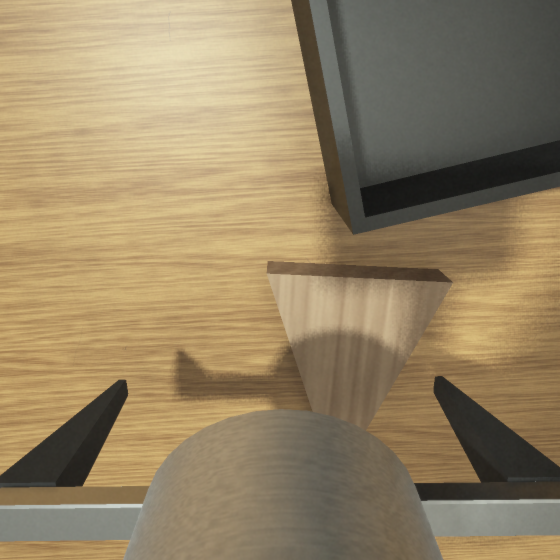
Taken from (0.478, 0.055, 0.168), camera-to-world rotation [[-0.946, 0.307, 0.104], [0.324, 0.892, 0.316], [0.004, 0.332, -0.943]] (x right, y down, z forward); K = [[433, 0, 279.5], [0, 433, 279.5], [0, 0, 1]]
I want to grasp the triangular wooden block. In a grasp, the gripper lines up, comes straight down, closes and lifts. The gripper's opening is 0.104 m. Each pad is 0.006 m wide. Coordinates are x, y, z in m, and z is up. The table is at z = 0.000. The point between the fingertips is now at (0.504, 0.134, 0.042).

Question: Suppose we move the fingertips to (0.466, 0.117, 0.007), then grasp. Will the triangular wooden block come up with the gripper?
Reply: Yes
